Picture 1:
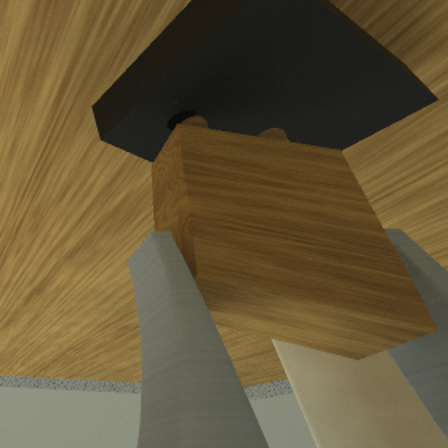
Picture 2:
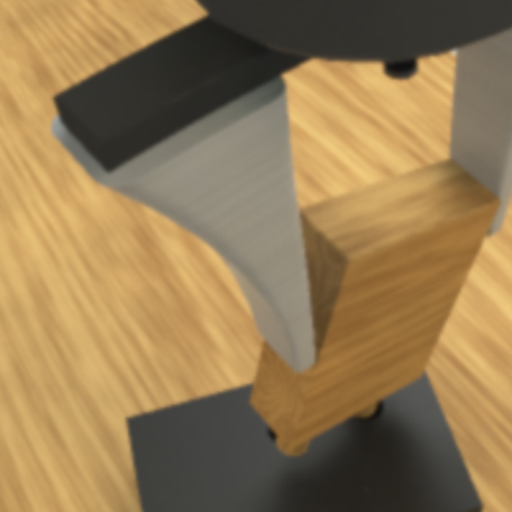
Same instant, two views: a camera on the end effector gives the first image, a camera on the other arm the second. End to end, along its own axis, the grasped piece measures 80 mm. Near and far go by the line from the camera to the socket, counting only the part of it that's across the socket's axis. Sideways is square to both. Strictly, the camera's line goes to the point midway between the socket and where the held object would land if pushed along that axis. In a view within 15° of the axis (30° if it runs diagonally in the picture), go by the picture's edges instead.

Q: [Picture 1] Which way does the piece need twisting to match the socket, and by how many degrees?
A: Clockwise, 24.1°
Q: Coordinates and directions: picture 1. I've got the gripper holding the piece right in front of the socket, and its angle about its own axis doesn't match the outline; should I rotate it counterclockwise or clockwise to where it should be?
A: Rotate it 24.1° clockwise.
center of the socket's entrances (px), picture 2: (325, 417)
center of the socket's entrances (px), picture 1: (204, 132)
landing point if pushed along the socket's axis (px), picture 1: (223, 120)
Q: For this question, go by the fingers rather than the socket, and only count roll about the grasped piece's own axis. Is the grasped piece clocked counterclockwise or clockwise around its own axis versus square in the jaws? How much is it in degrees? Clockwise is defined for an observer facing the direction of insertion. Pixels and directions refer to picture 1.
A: clockwise, 1.2°
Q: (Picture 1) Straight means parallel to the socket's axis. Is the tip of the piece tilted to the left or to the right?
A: The tip is tilted to the right.
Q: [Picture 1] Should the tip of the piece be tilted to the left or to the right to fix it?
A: The tip should be tilted to the left.
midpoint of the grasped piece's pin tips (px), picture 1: (229, 132)
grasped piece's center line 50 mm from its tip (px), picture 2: (370, 300)
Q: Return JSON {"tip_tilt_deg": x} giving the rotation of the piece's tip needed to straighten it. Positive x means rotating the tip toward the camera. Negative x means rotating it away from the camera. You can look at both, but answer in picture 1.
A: {"tip_tilt_deg": 16.4}
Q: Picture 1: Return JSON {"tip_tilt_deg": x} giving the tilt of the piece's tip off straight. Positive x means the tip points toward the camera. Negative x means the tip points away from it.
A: {"tip_tilt_deg": -16.4}
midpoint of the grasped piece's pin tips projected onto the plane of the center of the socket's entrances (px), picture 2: (328, 436)
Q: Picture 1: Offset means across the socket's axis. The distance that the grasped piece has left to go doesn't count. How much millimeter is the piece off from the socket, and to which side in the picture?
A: 6.4 mm to the right
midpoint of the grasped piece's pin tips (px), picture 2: (326, 425)
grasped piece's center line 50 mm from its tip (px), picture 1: (256, 230)
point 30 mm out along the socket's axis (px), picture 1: (232, 192)
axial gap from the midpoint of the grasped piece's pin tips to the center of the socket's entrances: 0.62 cm
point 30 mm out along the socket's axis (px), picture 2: (316, 355)
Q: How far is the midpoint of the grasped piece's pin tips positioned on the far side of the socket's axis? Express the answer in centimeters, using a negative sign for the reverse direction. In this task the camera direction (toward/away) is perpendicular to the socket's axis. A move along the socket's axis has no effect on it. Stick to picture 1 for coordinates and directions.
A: -0.11
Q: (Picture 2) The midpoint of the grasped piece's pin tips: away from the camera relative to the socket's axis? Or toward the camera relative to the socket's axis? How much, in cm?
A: toward, 0.65 cm
